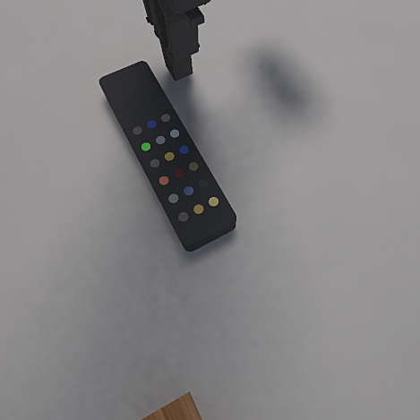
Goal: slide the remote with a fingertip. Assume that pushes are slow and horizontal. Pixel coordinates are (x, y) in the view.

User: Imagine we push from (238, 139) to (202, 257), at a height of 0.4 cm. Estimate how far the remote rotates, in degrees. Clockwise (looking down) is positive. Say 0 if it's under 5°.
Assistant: 21
